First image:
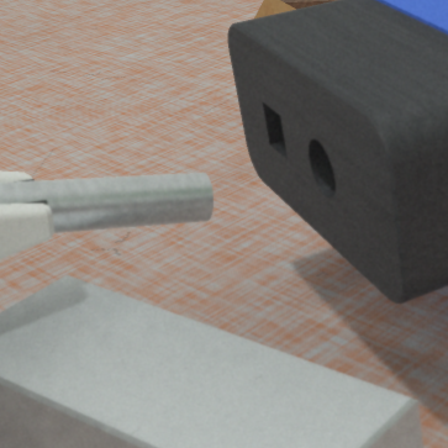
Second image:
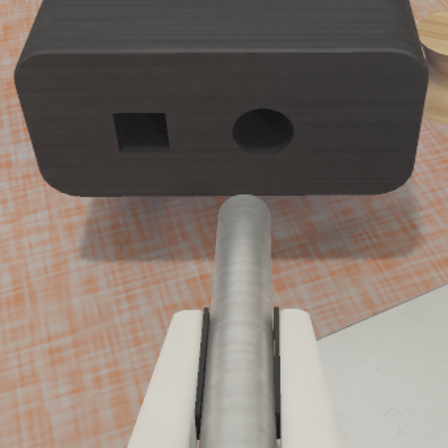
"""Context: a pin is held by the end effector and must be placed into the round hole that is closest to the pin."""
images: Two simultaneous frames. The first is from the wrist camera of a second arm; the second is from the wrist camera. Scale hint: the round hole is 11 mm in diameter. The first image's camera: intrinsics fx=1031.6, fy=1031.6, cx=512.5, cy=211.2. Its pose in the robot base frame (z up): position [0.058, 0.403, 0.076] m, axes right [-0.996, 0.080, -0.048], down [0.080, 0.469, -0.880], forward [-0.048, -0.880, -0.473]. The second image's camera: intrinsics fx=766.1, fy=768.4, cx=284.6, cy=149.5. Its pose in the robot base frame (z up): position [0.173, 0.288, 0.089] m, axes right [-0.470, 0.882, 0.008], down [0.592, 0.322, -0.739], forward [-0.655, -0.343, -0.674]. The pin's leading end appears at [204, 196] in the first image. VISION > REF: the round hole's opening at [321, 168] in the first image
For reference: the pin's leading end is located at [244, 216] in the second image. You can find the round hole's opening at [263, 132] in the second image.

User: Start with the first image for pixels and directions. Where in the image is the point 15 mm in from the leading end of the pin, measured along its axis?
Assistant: [113, 202]
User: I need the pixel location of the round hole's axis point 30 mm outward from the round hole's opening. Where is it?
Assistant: [152, 220]
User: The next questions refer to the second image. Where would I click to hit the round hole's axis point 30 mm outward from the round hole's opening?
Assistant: [262, 263]
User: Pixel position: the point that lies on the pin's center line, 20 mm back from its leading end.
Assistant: [242, 296]
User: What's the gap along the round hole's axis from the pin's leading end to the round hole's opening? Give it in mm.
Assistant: 20.3 mm
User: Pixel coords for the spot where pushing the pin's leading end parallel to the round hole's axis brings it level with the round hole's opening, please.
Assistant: [246, 132]
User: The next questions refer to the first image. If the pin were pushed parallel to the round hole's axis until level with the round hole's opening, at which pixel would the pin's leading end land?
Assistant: [315, 163]
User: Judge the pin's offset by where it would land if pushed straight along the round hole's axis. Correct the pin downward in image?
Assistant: Yes
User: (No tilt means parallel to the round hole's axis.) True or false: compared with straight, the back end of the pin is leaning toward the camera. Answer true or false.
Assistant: true
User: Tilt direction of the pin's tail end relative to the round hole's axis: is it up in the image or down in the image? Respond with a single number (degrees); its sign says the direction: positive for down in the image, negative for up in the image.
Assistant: -13
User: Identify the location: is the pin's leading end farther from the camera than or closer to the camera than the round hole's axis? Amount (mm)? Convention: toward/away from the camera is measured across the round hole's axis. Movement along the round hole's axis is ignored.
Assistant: 2.7 mm farther
